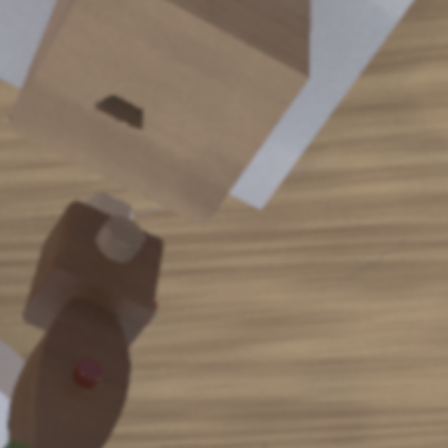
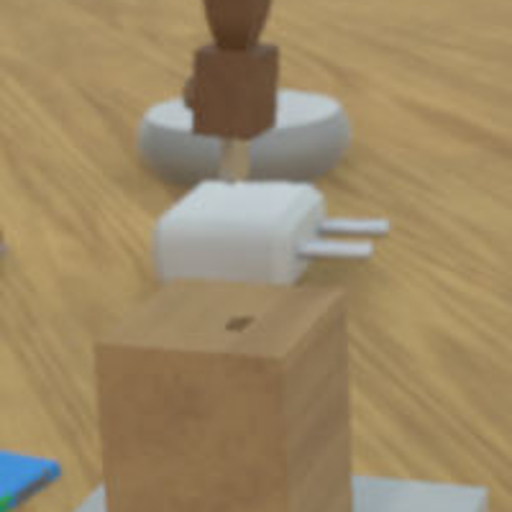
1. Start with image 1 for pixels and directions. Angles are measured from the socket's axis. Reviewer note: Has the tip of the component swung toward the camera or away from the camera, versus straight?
The tip has swung 4° toward the camera.
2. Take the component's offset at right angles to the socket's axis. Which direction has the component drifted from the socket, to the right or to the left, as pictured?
It has drifted to the right.
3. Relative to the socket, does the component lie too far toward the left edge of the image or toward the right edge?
It lies too far toward the right edge.
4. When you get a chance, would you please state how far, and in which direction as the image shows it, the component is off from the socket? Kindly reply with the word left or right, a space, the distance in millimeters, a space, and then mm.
right 1.4 mm
